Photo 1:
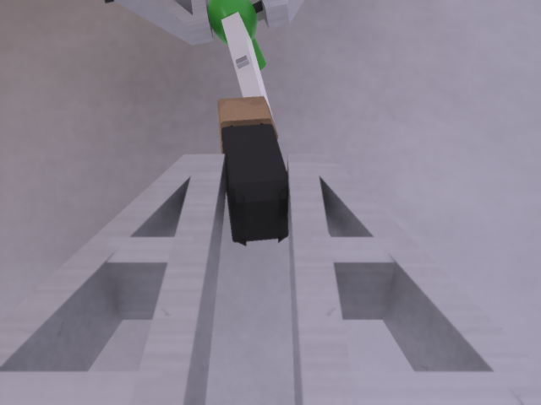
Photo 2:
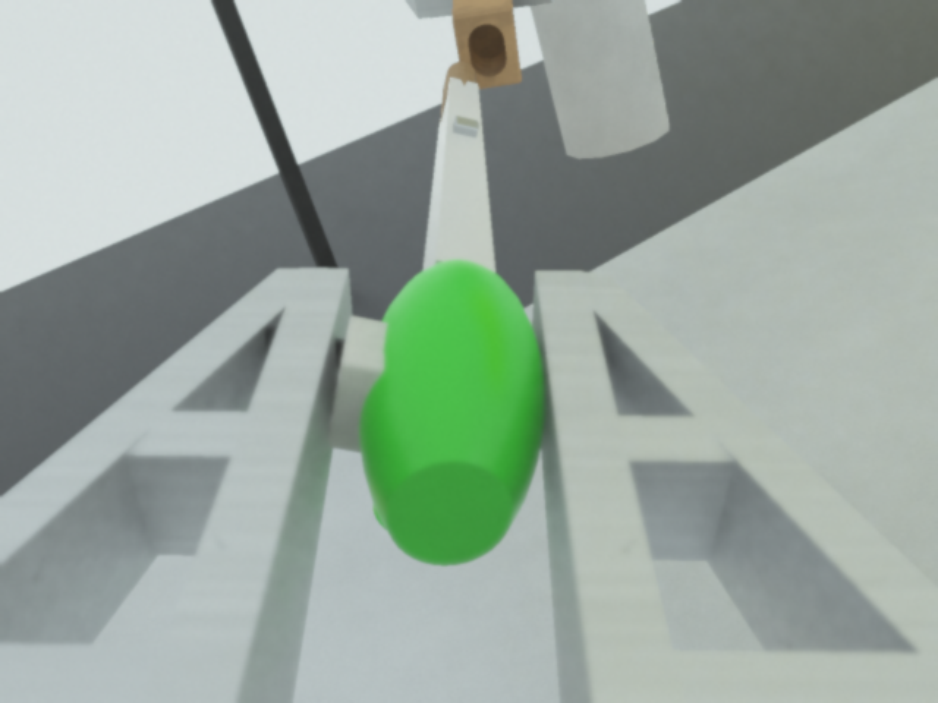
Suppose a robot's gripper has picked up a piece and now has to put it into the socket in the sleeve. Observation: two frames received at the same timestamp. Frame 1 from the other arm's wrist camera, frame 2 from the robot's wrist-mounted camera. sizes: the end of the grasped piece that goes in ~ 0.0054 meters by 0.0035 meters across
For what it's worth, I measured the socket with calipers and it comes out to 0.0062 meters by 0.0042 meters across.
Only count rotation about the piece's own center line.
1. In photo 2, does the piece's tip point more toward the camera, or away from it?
Away

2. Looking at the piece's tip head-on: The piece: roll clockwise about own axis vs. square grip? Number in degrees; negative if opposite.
-13.1

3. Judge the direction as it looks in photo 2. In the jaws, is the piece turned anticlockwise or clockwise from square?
Clockwise
